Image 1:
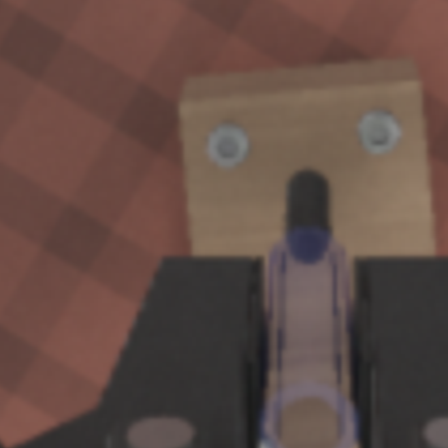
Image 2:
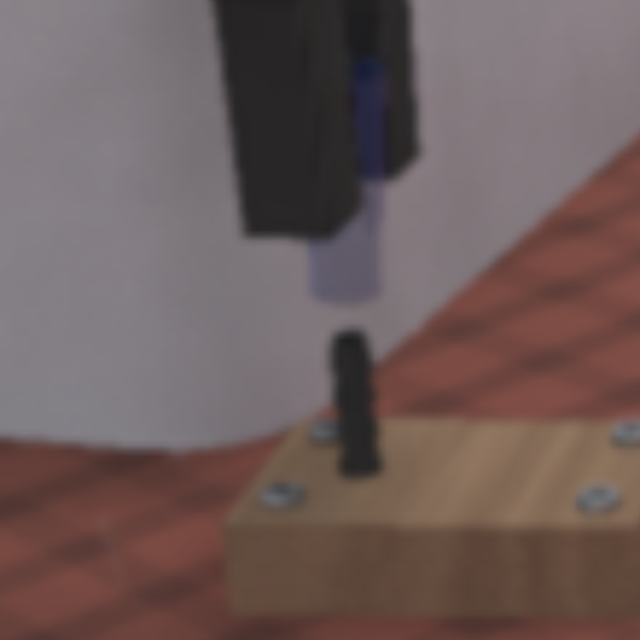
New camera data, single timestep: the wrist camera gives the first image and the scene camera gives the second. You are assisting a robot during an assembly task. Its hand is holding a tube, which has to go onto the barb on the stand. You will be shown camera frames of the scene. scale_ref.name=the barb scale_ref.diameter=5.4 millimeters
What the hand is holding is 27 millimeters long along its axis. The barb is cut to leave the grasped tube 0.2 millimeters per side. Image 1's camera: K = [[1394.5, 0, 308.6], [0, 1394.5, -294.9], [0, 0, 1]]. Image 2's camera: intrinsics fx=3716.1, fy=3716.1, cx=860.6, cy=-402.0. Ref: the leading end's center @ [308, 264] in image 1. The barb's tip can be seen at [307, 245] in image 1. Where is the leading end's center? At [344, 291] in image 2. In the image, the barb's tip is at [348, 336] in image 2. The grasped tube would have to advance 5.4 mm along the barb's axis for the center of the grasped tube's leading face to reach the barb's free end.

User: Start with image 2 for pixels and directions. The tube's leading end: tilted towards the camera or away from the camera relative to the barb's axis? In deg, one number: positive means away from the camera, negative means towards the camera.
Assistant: 2.5
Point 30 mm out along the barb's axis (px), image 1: [307, 379]
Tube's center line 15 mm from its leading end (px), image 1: [308, 347]
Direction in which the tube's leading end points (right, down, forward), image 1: [0.00, -0.12, 0.99]
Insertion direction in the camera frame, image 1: [0.00, 0.00, 1.00]
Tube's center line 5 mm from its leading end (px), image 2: [345, 251]
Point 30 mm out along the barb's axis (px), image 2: [325, 89]
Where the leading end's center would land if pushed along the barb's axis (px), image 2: [348, 335]
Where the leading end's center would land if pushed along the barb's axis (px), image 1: [308, 244]
